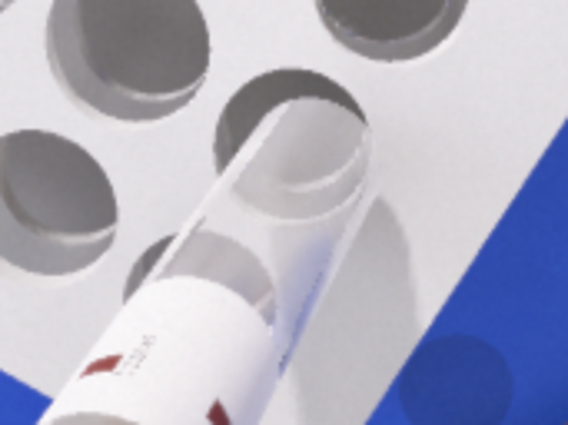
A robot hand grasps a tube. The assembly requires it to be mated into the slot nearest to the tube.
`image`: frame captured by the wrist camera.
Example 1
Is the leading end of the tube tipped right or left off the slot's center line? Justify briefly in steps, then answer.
Leading end at [317, 161]
50 mm back along its center line: [183, 377]
If it were straight, that would be at [316, 268]
The difference has a component of 139.1 px left
At about 12.03 px/mm, that's 139.1 / 12.03 = 11.6 mm
Its back end leans asin(11.6 / 50) = 13° that way, so its leading end points right
Answer: right

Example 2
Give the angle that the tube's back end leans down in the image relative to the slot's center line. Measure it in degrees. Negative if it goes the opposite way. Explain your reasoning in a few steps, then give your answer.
Leading end at [317, 161]
50 mm back along its center line: [183, 377]
If it were straight, that would be at [316, 268]
The difference has a component of 115.5 px down in the image
At about 11.76 px/mm, that's 115.5 / 11.76 = 9.8 mm
Its back end leans asin(9.8 / 50) = 11° that way, so its leading end points up in the image
Answer: 11

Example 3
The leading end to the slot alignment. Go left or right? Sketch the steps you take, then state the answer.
Leading end at [317, 161], slot at [293, 151]
Gap along the axis ≈ 3.2 mm
Pushed straight in, it lands at [317, 156]
Its miss has a component of 24.3 px right
Scale that way ≈ 8.97 px/mm
Offset = 24.3 / 8.97 = 2.7 mm
Answer: left

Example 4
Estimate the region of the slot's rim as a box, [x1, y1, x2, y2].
[213, 68, 372, 230]

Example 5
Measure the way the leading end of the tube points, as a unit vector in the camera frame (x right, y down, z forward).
[0.19, -0.58, 0.79]

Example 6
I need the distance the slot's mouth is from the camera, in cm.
18.5 cm
